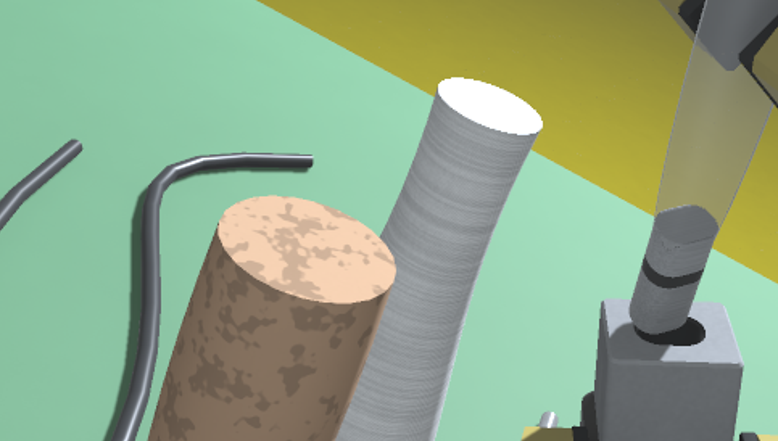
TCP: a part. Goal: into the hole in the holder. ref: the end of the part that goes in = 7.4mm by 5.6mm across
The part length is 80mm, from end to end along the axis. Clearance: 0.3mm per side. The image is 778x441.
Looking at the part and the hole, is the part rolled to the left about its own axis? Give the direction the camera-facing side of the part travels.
No

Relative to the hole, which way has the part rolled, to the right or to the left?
Right

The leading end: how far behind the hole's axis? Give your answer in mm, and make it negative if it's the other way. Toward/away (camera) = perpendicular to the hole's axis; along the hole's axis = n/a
+1.4

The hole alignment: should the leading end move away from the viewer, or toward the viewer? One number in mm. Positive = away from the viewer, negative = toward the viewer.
-1.4

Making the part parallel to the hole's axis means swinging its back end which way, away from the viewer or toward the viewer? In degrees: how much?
Away, 16.5°

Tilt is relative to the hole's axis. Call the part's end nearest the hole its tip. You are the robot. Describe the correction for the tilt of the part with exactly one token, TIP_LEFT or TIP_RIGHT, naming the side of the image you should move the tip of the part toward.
TIP_RIGHT

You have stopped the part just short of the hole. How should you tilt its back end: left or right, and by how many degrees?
Left, 8.2°
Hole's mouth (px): [669, 329]
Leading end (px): [657, 314]
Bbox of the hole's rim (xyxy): [636, 315, 702, 344]
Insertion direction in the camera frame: [-0.03, 0.93, 0.38]
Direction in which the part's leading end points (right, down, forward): [-0.12, 0.76, 0.64]

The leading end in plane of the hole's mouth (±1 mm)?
Yes
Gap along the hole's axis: 1.0 mm
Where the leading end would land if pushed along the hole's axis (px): [656, 321]
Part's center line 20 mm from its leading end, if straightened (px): [672, 169]
